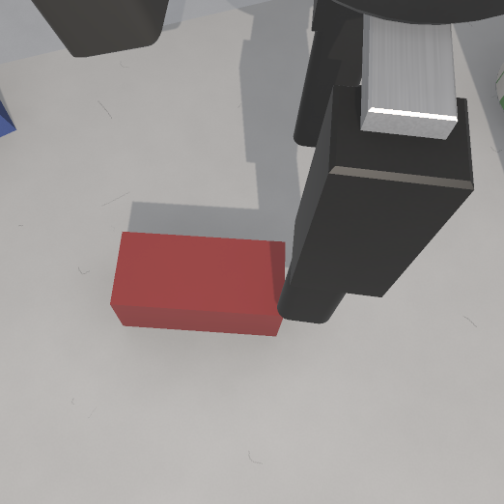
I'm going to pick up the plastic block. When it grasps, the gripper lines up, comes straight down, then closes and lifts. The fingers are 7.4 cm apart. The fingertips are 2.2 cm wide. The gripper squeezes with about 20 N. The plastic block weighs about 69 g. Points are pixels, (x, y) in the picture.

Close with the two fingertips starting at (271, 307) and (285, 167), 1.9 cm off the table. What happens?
A finger hits the plastic block on the way in.
